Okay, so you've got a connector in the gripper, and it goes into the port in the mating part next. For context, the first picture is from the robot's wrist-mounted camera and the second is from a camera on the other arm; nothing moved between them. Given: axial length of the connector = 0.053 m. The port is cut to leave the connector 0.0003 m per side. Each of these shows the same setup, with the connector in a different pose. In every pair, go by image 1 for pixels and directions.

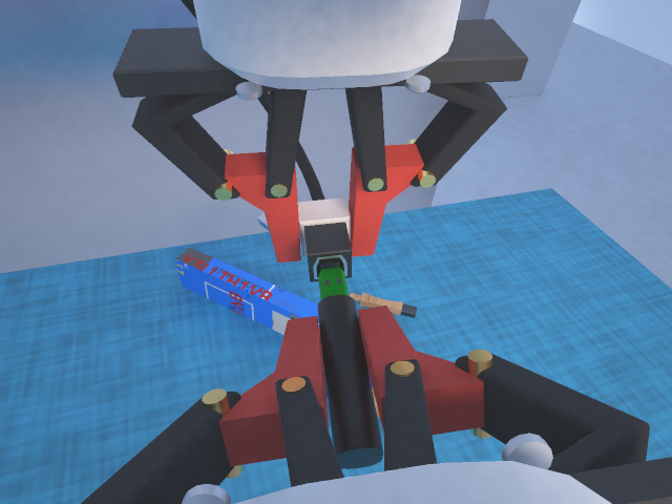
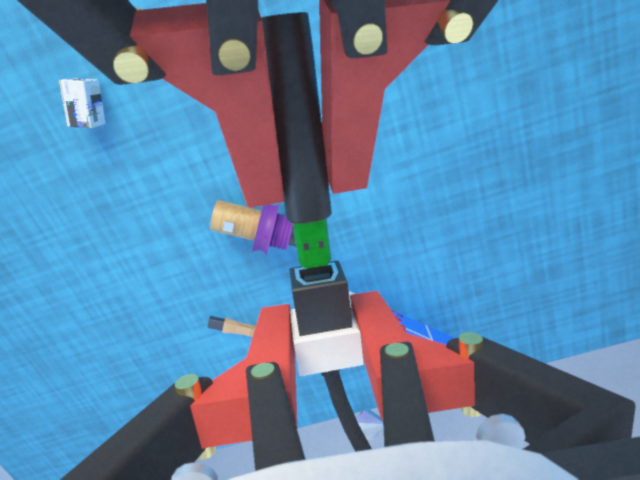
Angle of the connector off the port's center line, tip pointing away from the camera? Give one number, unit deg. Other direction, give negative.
0.0
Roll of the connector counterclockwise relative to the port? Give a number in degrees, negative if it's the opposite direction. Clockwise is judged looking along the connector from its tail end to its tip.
0.0
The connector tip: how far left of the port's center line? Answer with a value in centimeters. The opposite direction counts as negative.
0.0
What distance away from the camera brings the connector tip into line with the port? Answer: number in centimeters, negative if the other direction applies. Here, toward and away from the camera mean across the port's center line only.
0.0
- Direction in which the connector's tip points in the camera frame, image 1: [-0.12, -0.70, 0.70]

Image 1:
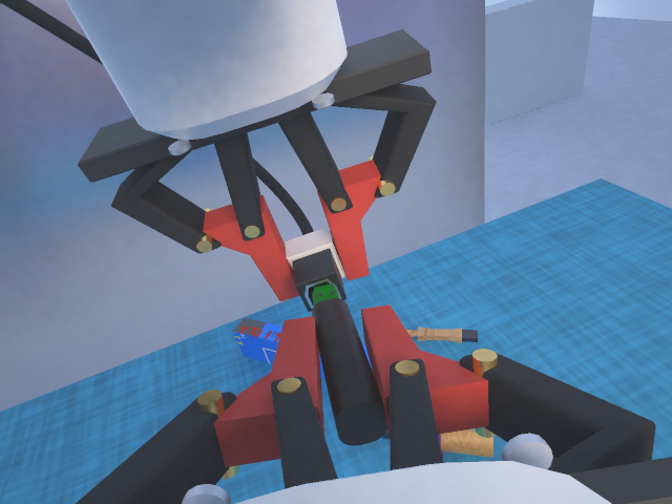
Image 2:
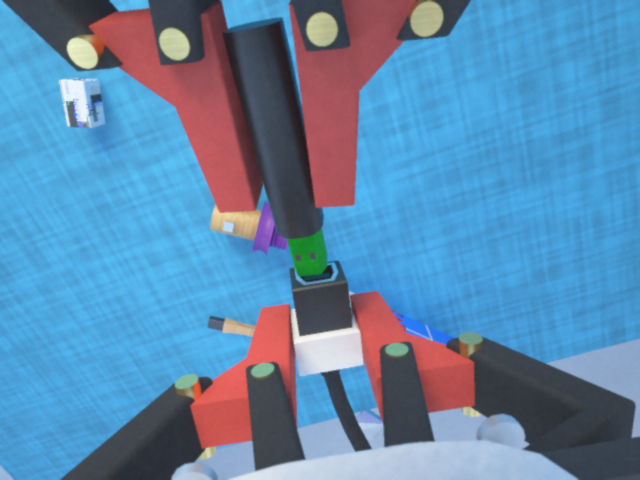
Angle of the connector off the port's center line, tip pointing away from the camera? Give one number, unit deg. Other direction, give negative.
11.6
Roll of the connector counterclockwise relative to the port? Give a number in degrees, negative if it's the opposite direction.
-11.6
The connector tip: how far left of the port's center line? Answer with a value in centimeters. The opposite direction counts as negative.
-0.1
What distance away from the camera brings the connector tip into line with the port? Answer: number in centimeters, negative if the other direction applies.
0.1
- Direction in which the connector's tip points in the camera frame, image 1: [-0.16, -0.39, 0.91]

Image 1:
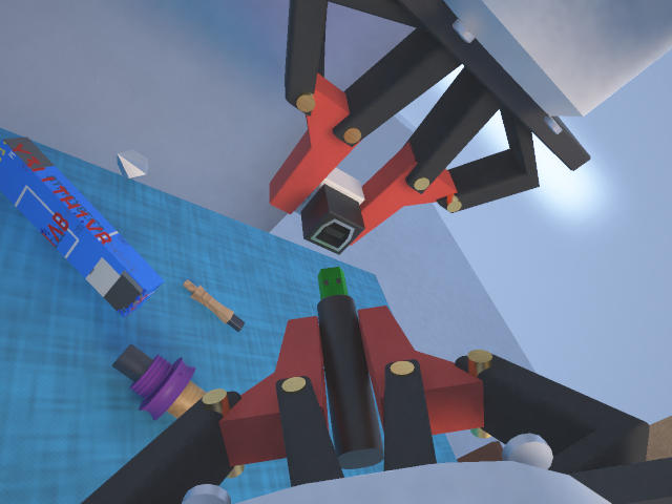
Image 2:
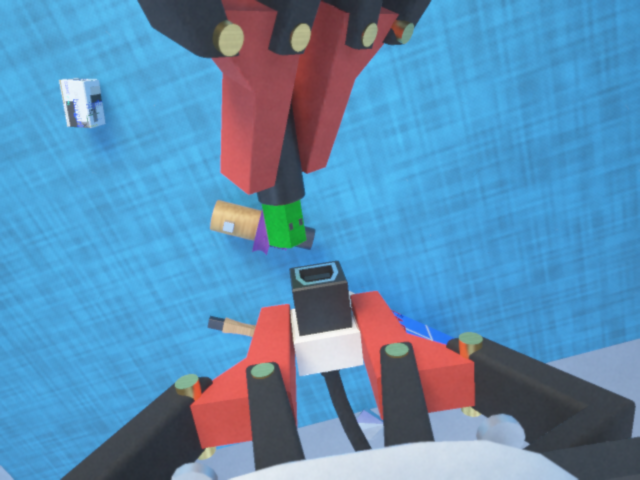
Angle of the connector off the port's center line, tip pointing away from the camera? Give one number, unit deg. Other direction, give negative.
-1.0
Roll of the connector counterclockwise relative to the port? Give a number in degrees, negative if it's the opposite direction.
40.9
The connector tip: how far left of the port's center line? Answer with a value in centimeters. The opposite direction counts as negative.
0.3
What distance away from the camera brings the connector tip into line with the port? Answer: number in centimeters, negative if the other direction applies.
-1.1
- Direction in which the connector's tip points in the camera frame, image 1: [-0.13, -0.71, 0.69]
